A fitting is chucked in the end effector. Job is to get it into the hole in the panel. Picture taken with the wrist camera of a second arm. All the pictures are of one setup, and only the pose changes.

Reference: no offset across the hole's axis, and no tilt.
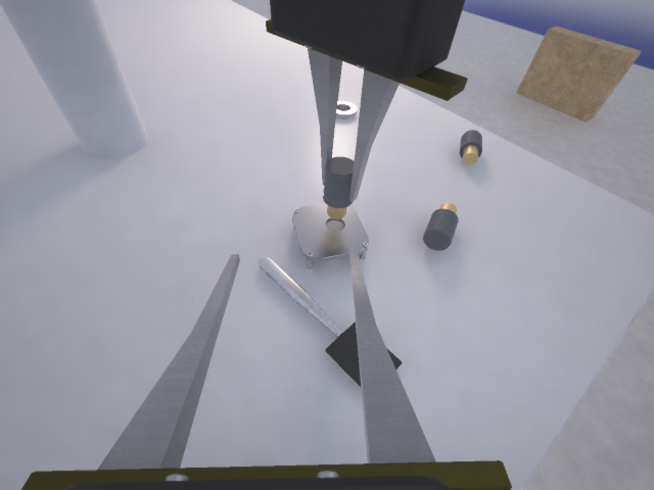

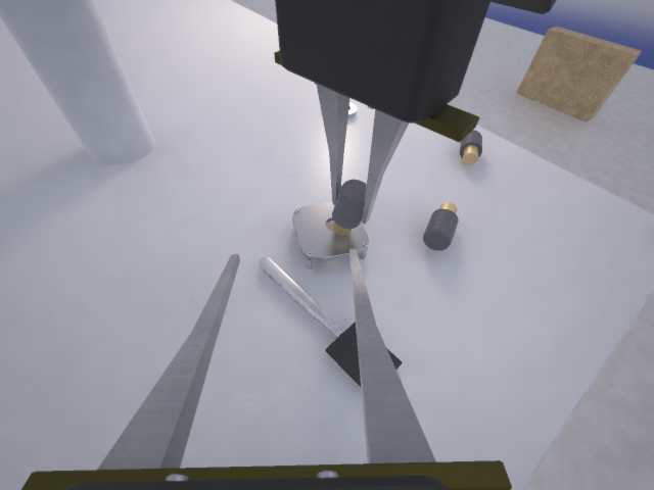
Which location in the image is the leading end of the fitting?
[341, 228]

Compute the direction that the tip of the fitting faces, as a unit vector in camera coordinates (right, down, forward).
[-0.19, 0.55, 0.82]

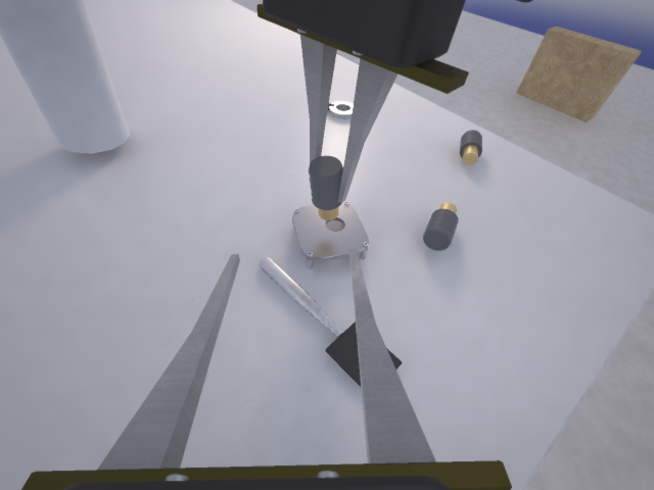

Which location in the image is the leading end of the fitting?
[328, 213]

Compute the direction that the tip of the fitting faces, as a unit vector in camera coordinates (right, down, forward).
[0.05, 0.61, 0.79]

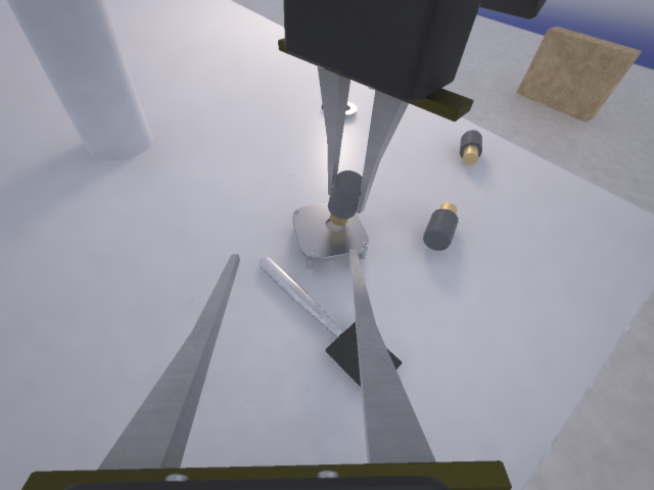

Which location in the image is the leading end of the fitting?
[338, 218]

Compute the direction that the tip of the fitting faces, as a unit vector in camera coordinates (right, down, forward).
[-0.15, 0.50, 0.85]
